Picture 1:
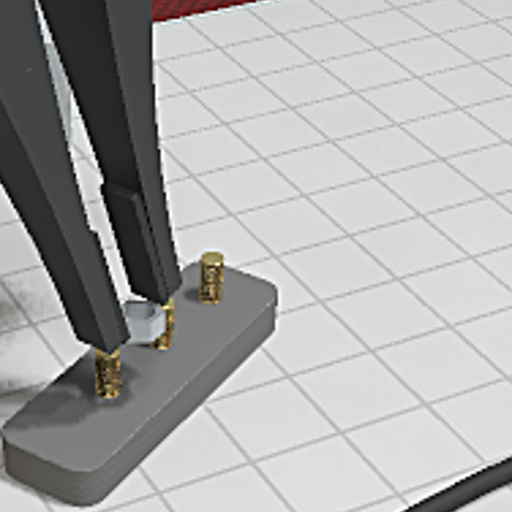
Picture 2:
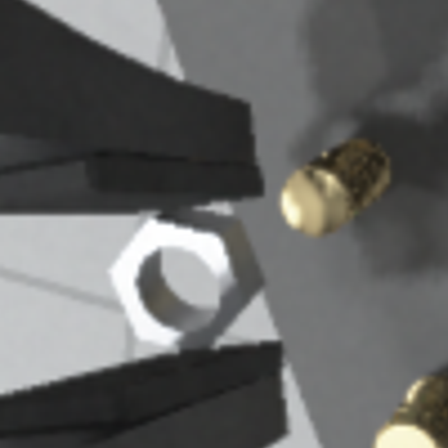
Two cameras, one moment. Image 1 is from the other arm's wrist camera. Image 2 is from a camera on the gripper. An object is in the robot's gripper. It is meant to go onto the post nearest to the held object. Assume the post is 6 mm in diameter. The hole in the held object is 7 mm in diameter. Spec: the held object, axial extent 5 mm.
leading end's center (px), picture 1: x=139, y=331
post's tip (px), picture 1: x=107, y=349
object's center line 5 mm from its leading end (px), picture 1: x=139, y=311
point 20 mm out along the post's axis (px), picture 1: x=106, y=272
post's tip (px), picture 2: x=314, y=202
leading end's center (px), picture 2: x=201, y=265
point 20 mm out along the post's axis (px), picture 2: x=212, y=275
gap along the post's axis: 7 mm
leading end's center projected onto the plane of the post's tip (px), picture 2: x=237, y=241
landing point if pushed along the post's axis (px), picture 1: x=138, y=358

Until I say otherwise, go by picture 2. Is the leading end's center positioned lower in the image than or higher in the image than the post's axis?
lower

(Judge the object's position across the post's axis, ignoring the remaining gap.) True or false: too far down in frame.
True

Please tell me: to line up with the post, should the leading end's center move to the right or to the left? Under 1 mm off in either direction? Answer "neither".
right

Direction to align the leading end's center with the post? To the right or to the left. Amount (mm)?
7 mm right

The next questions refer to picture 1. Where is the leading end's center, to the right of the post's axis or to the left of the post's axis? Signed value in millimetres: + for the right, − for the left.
7

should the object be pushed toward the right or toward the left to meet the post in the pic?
toward the left

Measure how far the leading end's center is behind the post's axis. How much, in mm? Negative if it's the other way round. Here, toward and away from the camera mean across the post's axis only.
-3

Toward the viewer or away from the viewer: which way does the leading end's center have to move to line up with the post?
away
